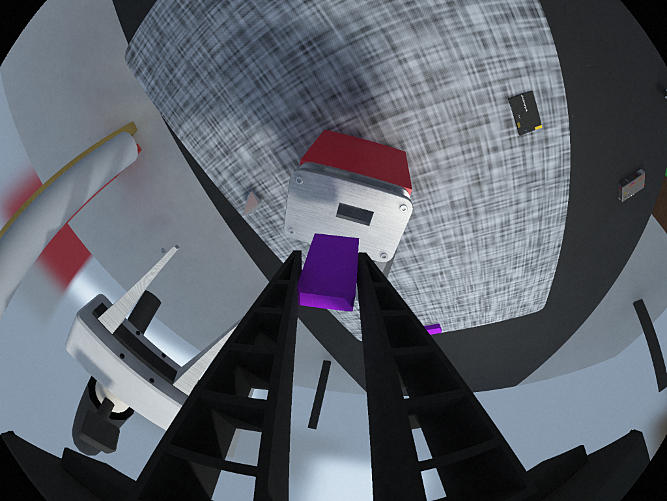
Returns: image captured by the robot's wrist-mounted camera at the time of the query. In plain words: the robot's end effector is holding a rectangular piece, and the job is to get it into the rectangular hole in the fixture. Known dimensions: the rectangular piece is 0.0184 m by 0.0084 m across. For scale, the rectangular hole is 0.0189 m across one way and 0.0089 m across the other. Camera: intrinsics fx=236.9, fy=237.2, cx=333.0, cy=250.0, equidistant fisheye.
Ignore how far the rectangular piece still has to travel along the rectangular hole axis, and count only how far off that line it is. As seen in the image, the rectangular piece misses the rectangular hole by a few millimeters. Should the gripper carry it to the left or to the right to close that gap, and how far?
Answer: To the right, 6 mm
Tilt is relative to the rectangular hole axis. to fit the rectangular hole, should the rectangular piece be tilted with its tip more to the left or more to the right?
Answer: right
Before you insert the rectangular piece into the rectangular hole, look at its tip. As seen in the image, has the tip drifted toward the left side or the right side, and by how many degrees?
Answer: The left side, 2.2 degrees
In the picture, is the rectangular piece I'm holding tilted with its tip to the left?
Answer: Yes
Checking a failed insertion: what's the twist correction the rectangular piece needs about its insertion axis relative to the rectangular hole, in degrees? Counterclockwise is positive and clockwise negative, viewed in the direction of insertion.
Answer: -8.9°
